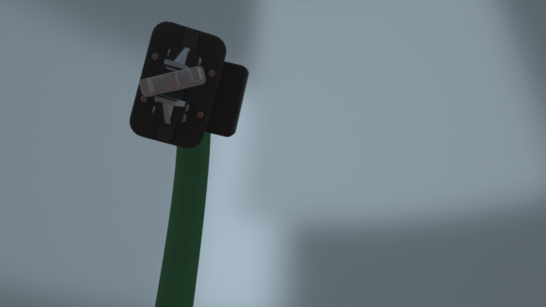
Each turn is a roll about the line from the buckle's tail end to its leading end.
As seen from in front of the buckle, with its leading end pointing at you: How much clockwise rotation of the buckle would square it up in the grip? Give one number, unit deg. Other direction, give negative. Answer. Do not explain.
30

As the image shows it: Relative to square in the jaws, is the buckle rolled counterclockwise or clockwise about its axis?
counterclockwise

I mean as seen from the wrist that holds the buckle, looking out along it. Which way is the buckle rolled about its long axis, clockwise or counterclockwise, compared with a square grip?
clockwise

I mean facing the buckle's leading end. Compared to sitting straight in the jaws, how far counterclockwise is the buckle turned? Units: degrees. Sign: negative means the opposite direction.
30

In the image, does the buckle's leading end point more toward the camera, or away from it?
toward
